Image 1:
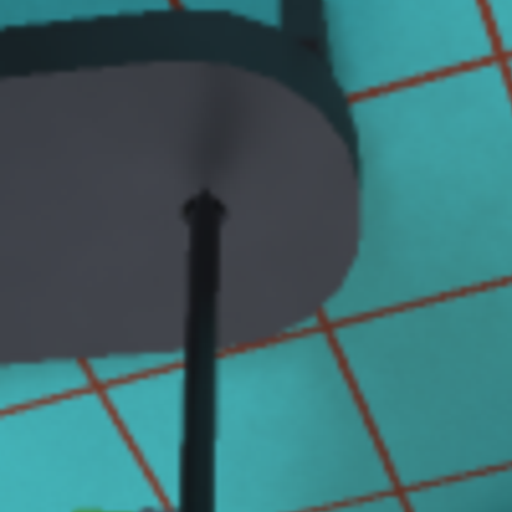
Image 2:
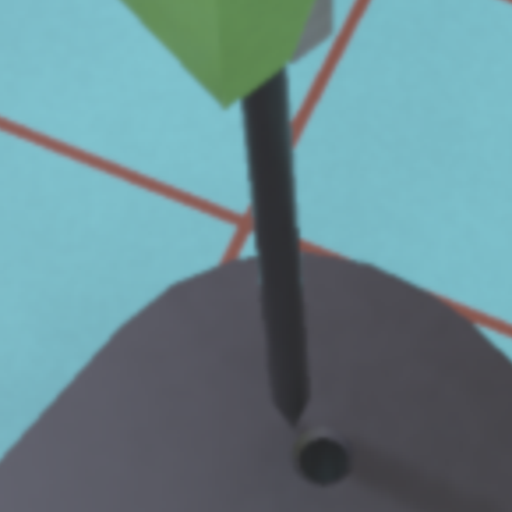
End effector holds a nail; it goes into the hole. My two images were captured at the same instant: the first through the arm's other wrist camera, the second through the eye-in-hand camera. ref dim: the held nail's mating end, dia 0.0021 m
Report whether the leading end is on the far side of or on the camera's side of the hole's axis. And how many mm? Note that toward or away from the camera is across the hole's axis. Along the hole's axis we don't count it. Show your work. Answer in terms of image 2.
Image 2: leading end at [293, 425], hole at [323, 456]
Image 1: leading end at [205, 188], hole at [204, 213]
Let g be the gap along the axis, d the offset away from image 2's camera, and s the offset to the right in image 2
s ≈ -1.5 mm
In image 2 it looks 1.7 mm out along the axis: 0.43 g + 0.9 d + 0.01 s = 1.7
In image 1 it looks -1.8 mm out along the axis: 0.61 g - 0.62 d + 0.49 s = -1.8
Solving: g = 0.1 mm, d = 1.8 mm
=> 1.8 mm to the far side

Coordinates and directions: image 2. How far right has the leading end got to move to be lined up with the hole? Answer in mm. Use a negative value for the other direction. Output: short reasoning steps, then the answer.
Leading end at [293, 425], hole at [323, 456]
Gap along the axis ≈ 0.2 mm
Pushed straight in, it lands at [293, 426]
Its miss has a component of 28.6 px left
Scale that way ≈ 18.73 px/mm
Offset = 28.6 / 18.73 = 1.5 mm
=> 1.5

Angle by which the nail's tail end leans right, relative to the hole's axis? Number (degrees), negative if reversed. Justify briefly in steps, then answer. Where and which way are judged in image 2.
Leading end at [293, 425]
20 mm back along its center line: [274, 209]
If it were straight, that would be at [280, 229]
The difference has a component of 5.5 px left
At about 22.02 px/mm, that's 5.5 / 22.02 = 0.2 mm
Its tail end leans asin(0.2 / 20) = 1° that way, so its leading end points right
=> -1

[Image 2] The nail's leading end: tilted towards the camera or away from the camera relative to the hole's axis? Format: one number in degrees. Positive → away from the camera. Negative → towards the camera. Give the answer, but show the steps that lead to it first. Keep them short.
If it were straight, the nail would be seen about 26° from end-on
It's seen about 29° from end-on
Its tail end leans 29 - 26 = 3° away from the camera, so its leading end points towards the camera
=> -3

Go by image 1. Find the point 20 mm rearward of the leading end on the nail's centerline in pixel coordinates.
[200, 364]

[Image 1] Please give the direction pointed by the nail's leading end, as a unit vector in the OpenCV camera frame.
[0.04, -0.72, 0.69]

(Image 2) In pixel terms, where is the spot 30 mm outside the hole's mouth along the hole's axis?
[312, 143]

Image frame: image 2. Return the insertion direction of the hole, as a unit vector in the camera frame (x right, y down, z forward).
[-0.07, 0.31, 0.95]

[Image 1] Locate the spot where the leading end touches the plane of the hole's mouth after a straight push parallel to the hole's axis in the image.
[205, 187]
